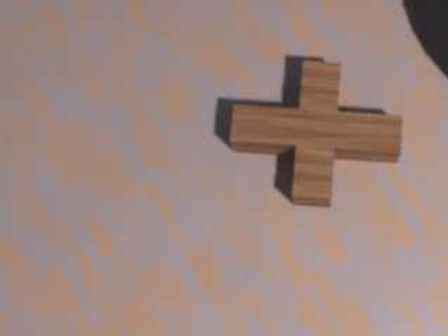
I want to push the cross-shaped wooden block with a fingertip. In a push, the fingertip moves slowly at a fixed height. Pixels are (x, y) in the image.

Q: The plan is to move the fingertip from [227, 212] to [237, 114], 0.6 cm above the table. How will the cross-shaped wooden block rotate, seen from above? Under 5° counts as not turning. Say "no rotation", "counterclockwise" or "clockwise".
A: clockwise
